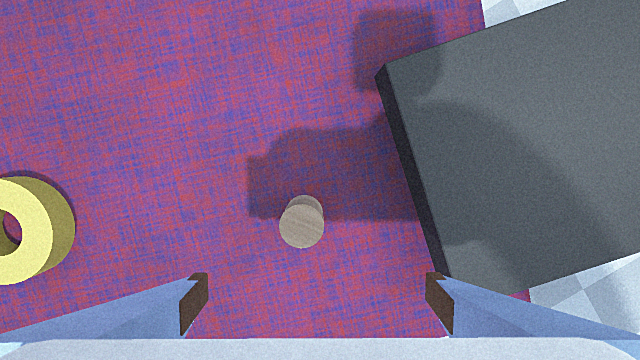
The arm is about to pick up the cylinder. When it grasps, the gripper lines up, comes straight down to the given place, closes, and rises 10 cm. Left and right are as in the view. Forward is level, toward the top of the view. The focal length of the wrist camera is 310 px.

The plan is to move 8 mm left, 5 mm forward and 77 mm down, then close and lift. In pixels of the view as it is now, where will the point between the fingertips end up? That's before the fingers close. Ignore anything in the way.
[305, 232]

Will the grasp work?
Yes.

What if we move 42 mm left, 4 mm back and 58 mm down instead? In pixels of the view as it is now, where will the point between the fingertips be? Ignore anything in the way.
[251, 252]

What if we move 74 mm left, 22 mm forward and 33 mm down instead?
[181, 221]

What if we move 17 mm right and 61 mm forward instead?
[356, 151]

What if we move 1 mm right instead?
[318, 286]

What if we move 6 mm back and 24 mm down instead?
[317, 277]

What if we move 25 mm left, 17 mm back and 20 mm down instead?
[270, 301]

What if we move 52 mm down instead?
[317, 249]
